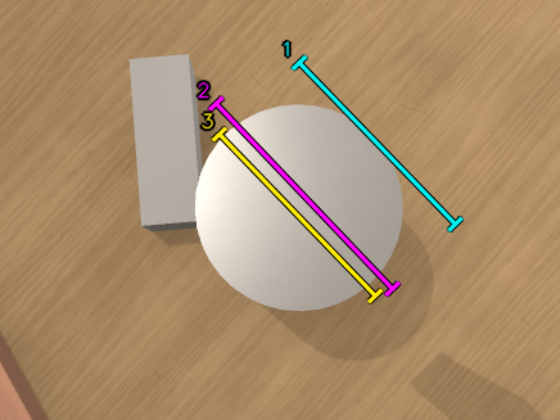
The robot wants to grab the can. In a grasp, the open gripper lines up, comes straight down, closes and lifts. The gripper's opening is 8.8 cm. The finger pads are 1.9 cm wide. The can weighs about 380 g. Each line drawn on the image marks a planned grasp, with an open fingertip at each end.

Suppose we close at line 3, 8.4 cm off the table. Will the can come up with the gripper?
Yes
